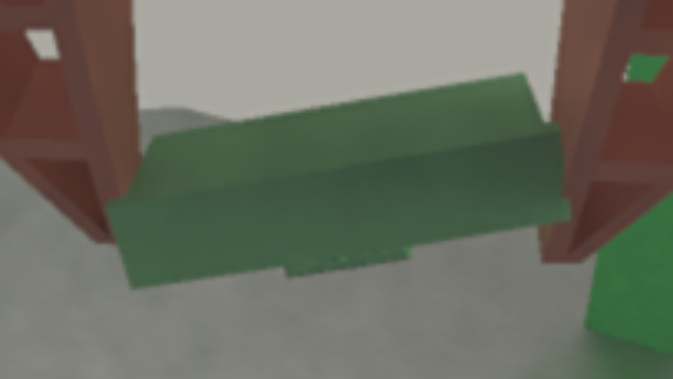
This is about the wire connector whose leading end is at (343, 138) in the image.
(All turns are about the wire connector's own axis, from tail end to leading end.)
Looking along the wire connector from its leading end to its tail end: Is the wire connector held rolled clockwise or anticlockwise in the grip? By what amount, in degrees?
Clockwise, 13°
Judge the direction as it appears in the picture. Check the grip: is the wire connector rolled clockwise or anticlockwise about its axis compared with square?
Anticlockwise
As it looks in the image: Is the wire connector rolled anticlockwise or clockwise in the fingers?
Anticlockwise
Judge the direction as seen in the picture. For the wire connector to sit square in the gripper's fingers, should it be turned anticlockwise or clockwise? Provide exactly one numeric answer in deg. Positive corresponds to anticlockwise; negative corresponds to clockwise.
-13
